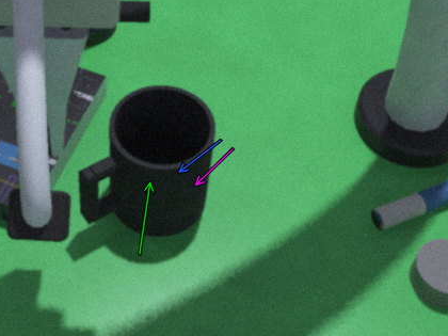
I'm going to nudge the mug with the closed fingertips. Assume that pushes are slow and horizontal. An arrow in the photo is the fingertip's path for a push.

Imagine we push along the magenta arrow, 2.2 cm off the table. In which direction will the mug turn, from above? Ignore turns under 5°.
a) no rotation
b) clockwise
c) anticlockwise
b
